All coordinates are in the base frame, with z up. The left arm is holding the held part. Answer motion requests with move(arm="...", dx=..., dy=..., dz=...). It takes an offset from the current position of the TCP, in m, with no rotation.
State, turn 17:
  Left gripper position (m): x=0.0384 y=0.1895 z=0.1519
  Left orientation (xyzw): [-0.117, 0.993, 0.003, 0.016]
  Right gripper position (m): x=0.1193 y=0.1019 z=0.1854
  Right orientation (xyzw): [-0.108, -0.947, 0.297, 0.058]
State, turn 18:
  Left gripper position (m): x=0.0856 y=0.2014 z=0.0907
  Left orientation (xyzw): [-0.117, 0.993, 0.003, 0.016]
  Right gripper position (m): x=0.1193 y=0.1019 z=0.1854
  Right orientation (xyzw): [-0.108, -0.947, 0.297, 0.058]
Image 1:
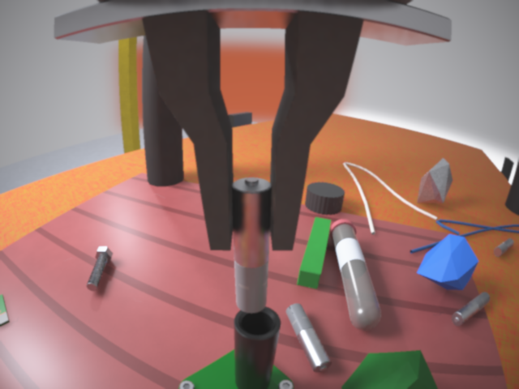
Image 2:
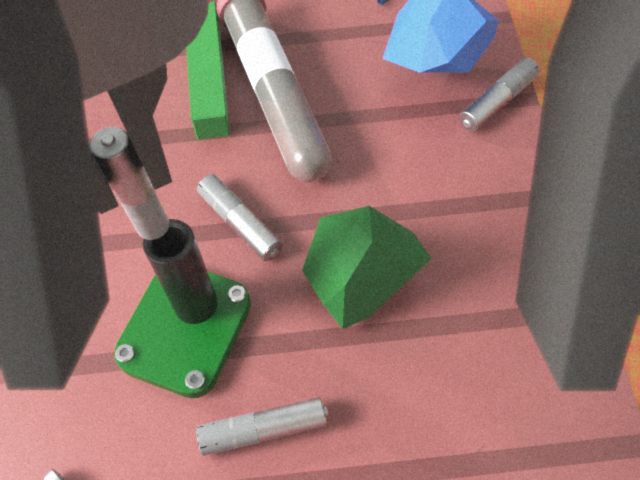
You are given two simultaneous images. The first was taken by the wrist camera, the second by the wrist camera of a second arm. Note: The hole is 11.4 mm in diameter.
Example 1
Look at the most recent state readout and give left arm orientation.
[-0.117, 0.993, 0.003, 0.016]

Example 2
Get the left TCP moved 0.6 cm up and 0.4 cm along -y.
move(arm="left", dx=0.0000, dy=-0.0040, dz=0.0060)

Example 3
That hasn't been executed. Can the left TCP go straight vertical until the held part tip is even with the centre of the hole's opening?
move(arm="left", dx=0.0000, dy=0.0000, dz=-0.0065)
